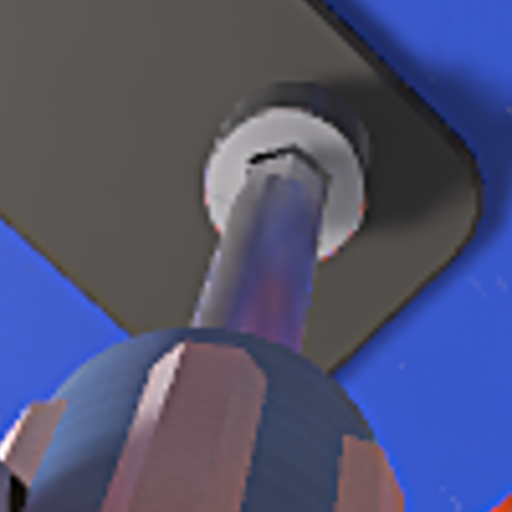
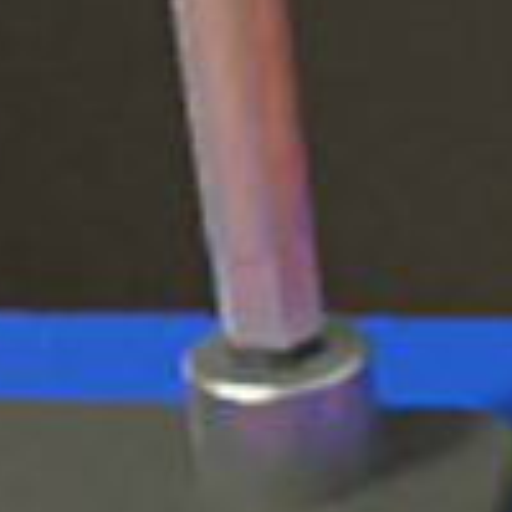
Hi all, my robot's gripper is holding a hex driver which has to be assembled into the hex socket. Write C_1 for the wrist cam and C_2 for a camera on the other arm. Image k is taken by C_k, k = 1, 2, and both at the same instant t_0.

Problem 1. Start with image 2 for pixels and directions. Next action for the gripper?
It's lined up and straight, so slide it straight in.
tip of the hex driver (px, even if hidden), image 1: (282, 195)
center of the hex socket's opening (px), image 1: (285, 190)
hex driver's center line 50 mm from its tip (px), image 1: (241, 357)
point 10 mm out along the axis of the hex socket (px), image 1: (278, 216)
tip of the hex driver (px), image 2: (273, 332)
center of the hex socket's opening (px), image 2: (277, 348)
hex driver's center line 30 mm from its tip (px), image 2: (233, 28)
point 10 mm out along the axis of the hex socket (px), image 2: (264, 252)
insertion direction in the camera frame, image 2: [0.10, 0.87, 0.49]
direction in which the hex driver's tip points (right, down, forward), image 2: [0.09, 0.87, 0.49]
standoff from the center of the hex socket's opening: 1.8 mm
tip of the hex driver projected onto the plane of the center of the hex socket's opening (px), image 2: (275, 349)
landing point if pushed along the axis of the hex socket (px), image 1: (283, 190)
